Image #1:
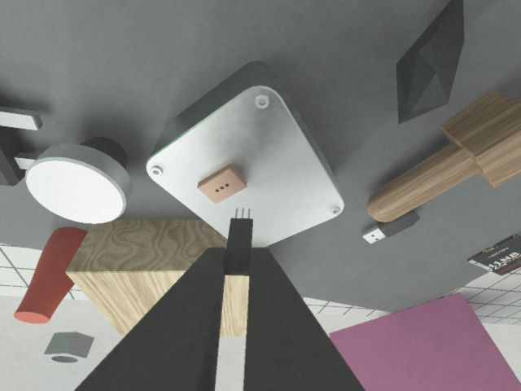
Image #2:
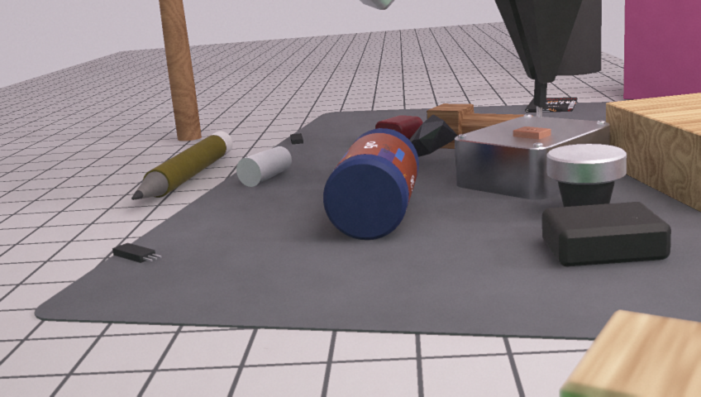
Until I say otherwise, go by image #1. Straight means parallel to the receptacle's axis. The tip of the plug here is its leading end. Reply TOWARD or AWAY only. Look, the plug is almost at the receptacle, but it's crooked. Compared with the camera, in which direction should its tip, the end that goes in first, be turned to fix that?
AWAY

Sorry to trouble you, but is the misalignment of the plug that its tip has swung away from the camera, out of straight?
No

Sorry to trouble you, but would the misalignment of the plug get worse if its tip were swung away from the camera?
No

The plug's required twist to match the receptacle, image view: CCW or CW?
CCW

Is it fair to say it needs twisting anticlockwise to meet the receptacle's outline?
Yes

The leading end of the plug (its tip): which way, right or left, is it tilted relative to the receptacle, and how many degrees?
Right, 4°

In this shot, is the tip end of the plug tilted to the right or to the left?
It's tilted to the right.

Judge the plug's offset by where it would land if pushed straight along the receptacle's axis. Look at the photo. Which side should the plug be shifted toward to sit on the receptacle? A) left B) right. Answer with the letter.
A

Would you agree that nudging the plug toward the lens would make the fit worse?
No
